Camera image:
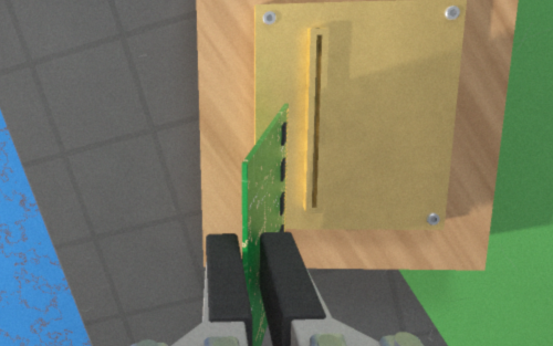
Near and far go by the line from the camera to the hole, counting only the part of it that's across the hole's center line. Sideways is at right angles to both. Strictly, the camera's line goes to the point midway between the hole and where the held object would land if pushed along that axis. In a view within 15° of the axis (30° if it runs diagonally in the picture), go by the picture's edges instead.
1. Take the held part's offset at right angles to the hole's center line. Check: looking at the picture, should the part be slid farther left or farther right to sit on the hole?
Farther right
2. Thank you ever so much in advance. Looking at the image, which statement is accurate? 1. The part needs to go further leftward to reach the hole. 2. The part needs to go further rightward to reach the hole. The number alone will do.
2
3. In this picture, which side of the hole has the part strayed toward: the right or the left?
It has strayed toward the left.
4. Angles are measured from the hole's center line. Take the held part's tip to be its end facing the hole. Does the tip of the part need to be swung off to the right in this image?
No.
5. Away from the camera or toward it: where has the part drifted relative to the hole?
Away from it
